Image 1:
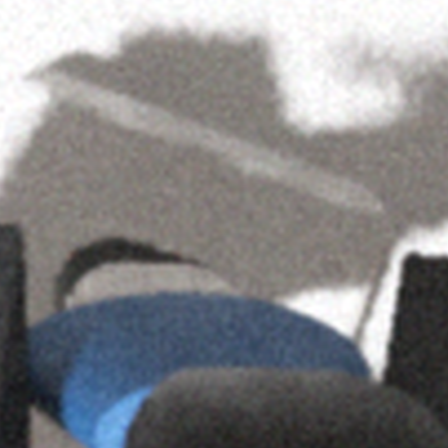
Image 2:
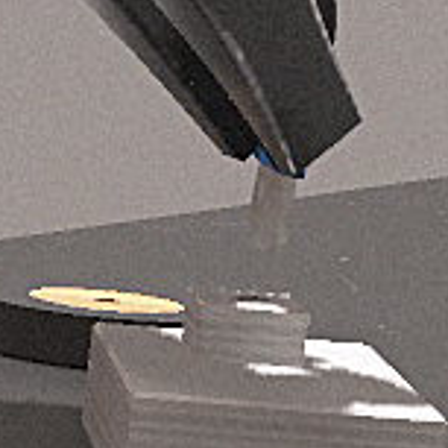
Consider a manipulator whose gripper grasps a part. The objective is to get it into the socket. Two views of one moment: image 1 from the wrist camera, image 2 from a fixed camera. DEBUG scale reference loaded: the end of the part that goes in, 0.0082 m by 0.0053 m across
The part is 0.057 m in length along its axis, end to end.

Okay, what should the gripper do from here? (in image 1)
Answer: Swing the part's tail end 9.6° left, pivoting on its tip. Roll it 16.4° clockwise, as seen from its tail end. Move the part 0.5 mm left and 1.4 mm down in the image. Then push it straight in.
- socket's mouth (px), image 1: [144, 312]
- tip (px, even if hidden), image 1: [148, 315]
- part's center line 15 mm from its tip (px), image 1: [197, 377]
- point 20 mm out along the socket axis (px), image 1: [125, 399]
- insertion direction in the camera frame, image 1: [-0.04, -0.19, 0.98]
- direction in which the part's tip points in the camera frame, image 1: [-0.20, -0.17, 0.96]
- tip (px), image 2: [263, 245]
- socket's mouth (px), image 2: [247, 298]
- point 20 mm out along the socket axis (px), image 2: [261, 173]
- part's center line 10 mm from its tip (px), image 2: [275, 185]
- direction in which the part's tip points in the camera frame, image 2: [-0.21, 0.97, 0.10]
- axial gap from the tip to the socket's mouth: 8.6 mm
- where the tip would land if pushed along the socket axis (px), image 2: [257, 299]
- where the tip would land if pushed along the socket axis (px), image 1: [155, 284]
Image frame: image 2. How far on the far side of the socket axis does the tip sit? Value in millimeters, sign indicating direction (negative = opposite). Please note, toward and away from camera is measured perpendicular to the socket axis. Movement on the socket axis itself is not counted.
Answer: +0.2
